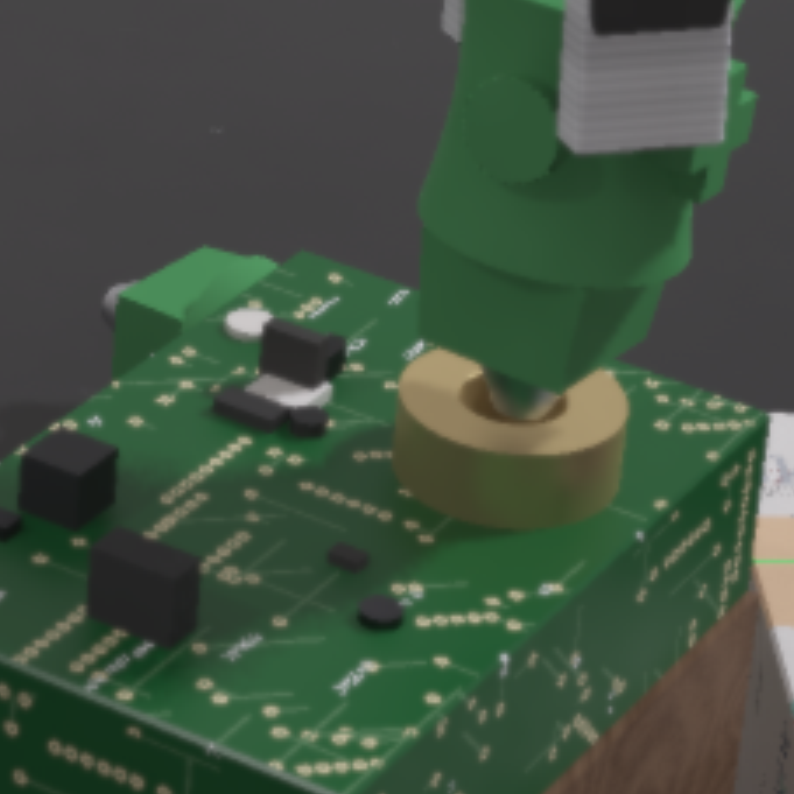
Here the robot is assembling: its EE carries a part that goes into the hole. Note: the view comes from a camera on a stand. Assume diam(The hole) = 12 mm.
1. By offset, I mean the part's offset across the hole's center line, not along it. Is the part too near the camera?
Yes
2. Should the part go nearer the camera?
No
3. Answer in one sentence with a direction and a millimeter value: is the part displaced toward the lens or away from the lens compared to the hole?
It is displaced 8 mm toward the lens.
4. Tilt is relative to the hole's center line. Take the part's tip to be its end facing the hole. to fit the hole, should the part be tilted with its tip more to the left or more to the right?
right
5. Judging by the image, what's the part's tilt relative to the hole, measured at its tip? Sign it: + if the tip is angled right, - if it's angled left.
-4°
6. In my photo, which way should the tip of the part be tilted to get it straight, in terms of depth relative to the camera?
Away from the camera
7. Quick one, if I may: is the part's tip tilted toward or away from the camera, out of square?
Toward
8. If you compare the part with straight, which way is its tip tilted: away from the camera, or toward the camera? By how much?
Toward the camera, 4 degrees
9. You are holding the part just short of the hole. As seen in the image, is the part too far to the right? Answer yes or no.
Yes
